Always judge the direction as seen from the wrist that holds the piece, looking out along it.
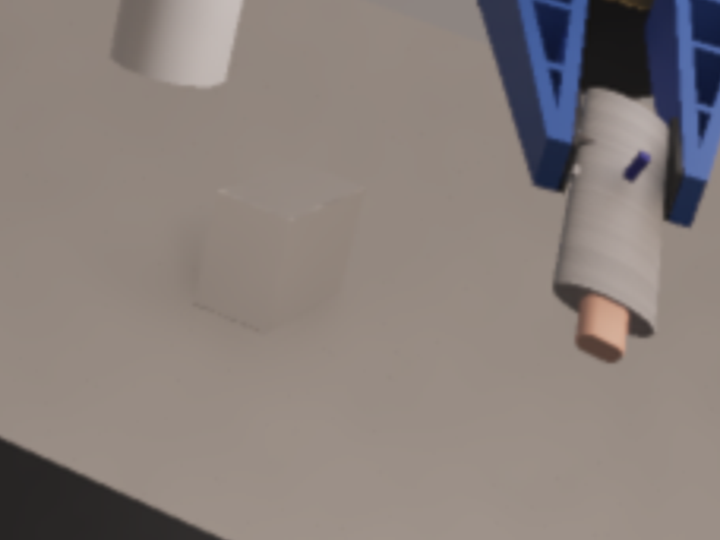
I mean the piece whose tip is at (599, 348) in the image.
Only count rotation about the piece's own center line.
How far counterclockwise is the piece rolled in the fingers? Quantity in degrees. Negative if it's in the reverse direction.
16
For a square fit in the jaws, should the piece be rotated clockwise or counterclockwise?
clockwise
